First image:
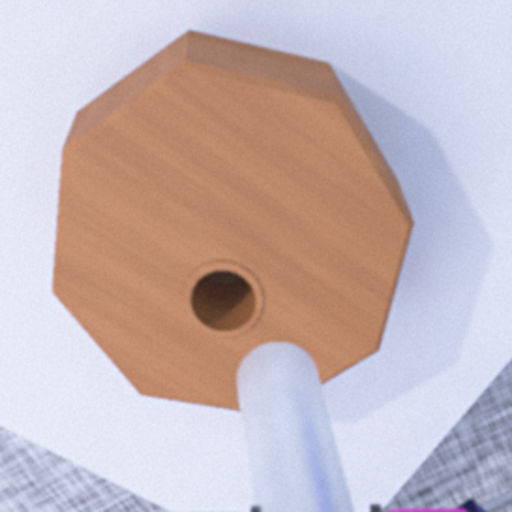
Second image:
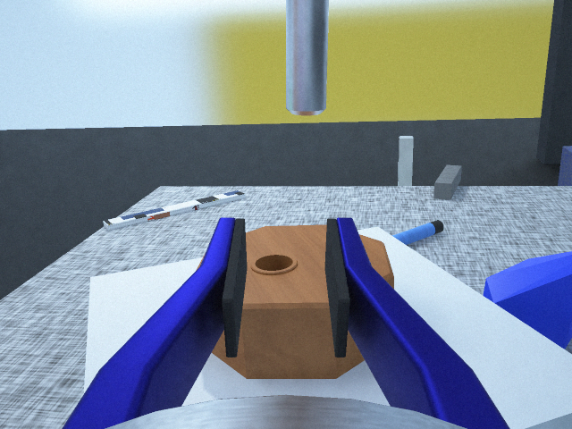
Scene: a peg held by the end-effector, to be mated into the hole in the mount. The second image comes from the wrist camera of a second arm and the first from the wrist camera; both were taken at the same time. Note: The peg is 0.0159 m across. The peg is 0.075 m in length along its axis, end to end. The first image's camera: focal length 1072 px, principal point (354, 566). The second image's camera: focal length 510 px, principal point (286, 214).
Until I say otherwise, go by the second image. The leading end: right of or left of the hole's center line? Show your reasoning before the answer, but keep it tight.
Leading end at (306, 112), hole at (274, 262)
Gap along the axis ≈ 62.7 mm
Pushed straight in, it lands at (311, 257)
Its miss has a component of 37.5 px right
Scale that way ≈ 2.3 px/mm
Offset = 37.5 / 2.3 = 16.3 mm
Final answer: right
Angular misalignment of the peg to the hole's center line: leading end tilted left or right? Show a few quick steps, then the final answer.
Leading end at (306, 112)
30 mm back along its center line: (307, 32)
If it were straight, that would be at (303, 32)
The difference has a component of 3.8 px right
At about 2.66 px/mm, that's 3.8 / 2.66 = 1.4 mm
Its back end leans asin(1.4 / 30) = 3° that way, so its leading end points left
Final answer: left
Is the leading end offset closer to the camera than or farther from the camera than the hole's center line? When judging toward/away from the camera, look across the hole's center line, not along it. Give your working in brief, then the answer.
The second image: leading end at (306, 112), hole at (274, 262)
The first image: leading end at (276, 374), hole at (223, 301)
Let g be the gap along the axis, d the offset away from the second image's camera, and s the offset to the right in the second image
s ≈ 16.3 mm
In the second image it looks 58.1 mm out along the axis: 0.91 g + 0.41 d - 0.02 s = 58.1
In the first image it looks 13.7 mm out along the axis: 0.41 g - 0.7 d - 0.59 s = 13.7
Solving: g = 62.7 mm, d = 3.4 mm
Final answer: farther
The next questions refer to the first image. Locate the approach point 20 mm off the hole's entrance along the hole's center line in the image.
(223, 336)
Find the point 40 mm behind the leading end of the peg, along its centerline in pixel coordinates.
(299, 486)
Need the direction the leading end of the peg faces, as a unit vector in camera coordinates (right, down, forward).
[-0.15, -0.61, 0.78]
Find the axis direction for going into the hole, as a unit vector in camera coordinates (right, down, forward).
[-0.09, -0.61, 0.79]
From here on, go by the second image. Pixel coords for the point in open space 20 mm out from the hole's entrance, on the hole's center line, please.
(271, 218)
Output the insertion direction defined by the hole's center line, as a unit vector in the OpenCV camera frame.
[0.05, 0.94, 0.33]
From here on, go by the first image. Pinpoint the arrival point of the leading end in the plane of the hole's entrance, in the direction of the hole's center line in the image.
(266, 252)
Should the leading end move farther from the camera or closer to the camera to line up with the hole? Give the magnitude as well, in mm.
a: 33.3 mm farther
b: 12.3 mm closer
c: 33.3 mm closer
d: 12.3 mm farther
d
